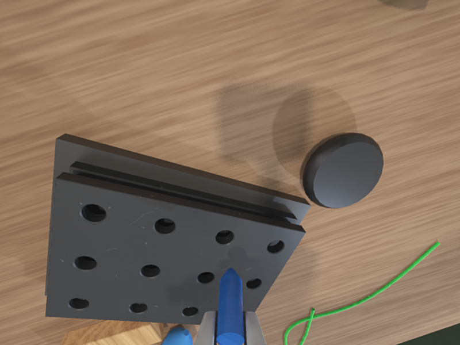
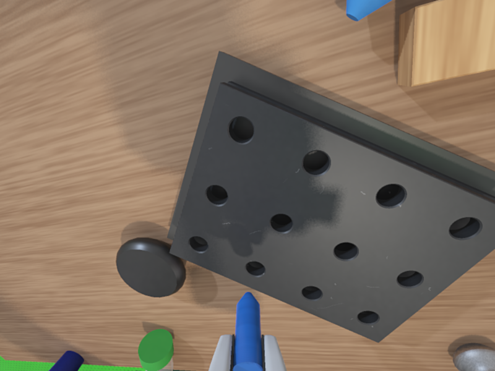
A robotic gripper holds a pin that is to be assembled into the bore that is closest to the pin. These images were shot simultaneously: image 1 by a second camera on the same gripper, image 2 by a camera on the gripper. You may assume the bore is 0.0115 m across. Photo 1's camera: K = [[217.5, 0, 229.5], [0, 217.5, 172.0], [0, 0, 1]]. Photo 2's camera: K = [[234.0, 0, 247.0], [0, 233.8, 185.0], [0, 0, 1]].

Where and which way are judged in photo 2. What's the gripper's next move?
Tilt the pin's tail end 10 degrees to the left, pivoting on its tip. Move the pin 0.9 mm to the right and 3.6 mm further from the camera. Then guide it straight in.
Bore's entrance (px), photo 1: [224, 238]
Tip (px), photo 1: [230, 270]
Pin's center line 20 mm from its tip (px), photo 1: [230, 307]
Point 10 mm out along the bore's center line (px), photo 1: [227, 250]
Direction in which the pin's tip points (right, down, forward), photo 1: [0.01, -0.44, 0.90]
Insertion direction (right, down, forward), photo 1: [-0.16, -0.44, 0.88]
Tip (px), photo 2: [248, 294]
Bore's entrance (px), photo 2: [255, 269]
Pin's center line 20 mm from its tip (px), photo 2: [248, 334]
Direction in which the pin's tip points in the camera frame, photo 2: [0.01, -0.44, 0.90]
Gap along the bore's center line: 20.8 mm
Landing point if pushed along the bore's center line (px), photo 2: [254, 264]
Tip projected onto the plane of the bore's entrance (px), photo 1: [225, 242]
